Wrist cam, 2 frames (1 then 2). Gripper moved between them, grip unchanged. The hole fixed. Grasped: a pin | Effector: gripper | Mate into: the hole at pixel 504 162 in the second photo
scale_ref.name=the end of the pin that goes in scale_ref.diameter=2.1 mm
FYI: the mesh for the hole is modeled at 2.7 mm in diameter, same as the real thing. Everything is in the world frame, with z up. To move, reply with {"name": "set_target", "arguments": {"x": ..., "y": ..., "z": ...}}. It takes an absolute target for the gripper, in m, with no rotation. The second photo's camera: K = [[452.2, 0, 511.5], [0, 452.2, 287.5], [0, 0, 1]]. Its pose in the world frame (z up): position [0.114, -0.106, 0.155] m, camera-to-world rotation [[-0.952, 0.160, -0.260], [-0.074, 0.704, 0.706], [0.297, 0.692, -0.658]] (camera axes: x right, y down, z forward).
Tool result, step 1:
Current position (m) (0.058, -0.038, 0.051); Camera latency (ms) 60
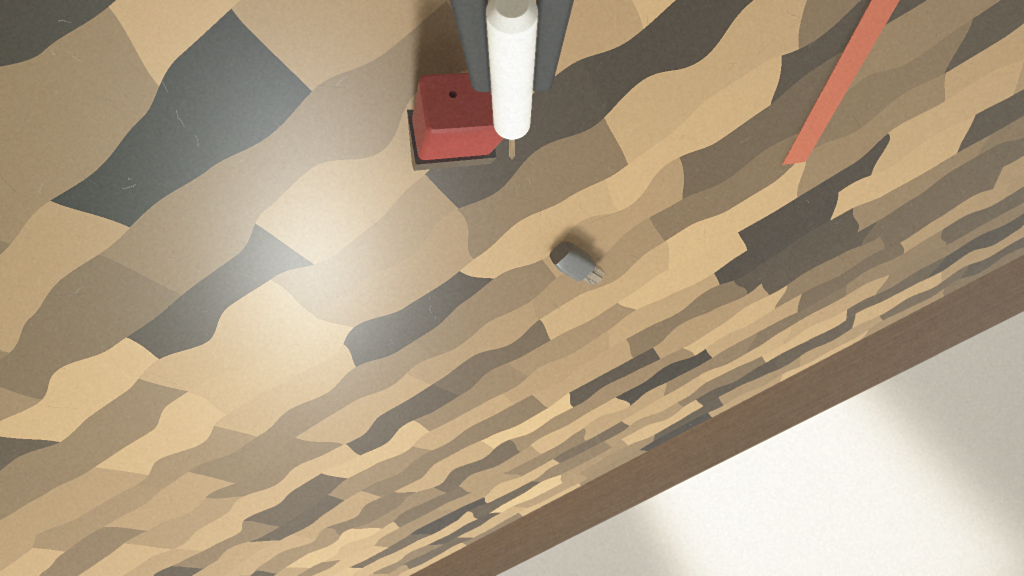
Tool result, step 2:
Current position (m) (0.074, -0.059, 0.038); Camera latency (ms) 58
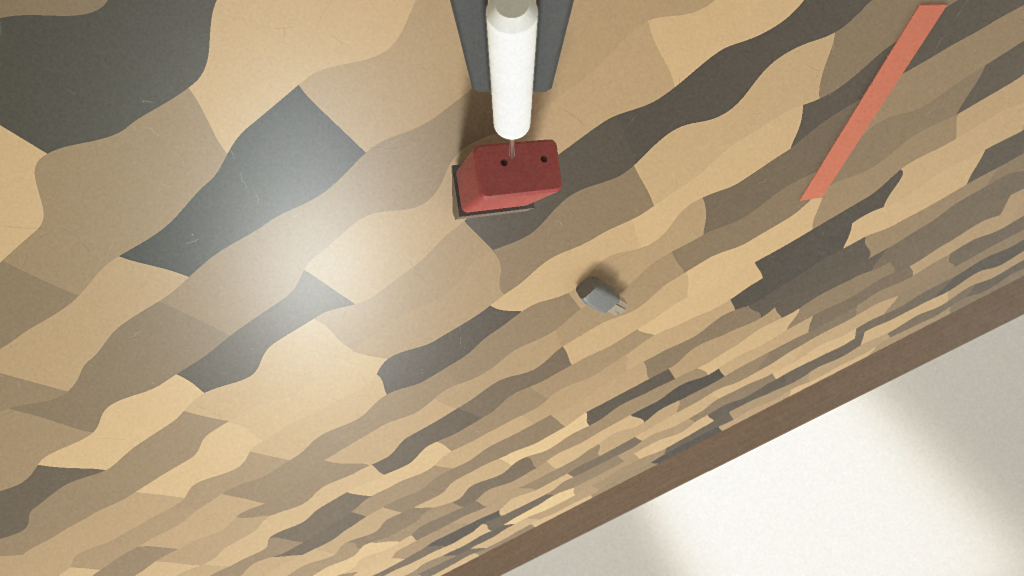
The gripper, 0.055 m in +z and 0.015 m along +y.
{"name": "set_target", "arguments": {"x": 0.074, "y": -0.044, "z": 0.093}}
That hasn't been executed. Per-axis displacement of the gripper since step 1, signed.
(0.016, -0.021, -0.013)
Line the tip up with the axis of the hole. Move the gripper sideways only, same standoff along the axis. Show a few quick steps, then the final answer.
Now at (0.074, -0.059, 0.038)
Move by (0.000, -0.001, -0.001)
x: 0.074 + 0.000 = 0.074
y: -0.059 - 0.001 = -0.060
z: 0.038 - 0.001 = 0.037
Answer: {"name": "set_target", "arguments": {"x": 0.074, "y": -0.060, "z": 0.037}}
